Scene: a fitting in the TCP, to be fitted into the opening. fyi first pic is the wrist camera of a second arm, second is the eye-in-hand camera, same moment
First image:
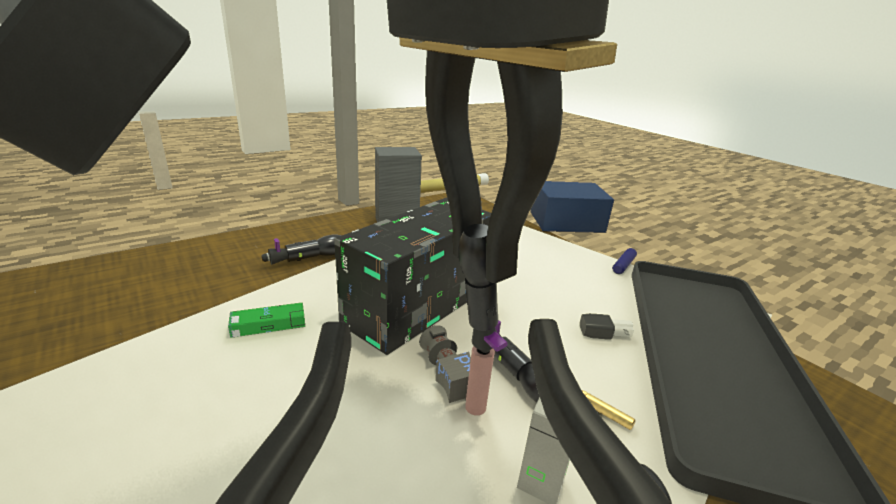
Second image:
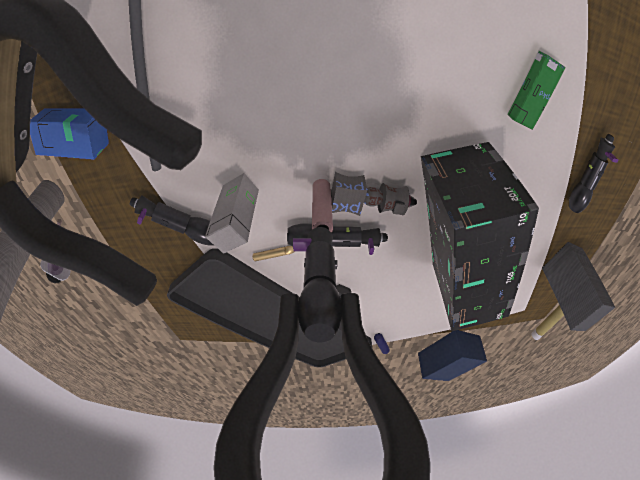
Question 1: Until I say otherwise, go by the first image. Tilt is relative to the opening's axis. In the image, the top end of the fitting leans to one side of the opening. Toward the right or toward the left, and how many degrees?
Toward the left, 8°
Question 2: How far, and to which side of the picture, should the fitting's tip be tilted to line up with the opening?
8° to the left
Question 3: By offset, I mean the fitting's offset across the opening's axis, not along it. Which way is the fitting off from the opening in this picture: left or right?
right
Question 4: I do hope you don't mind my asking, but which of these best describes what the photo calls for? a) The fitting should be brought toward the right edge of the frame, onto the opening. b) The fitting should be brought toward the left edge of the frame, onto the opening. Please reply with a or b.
b
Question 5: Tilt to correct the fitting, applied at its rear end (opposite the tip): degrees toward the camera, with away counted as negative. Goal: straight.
-8°
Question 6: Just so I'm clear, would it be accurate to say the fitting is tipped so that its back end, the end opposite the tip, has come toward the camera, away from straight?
Yes
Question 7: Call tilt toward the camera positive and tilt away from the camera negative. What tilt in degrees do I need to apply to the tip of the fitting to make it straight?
+8°
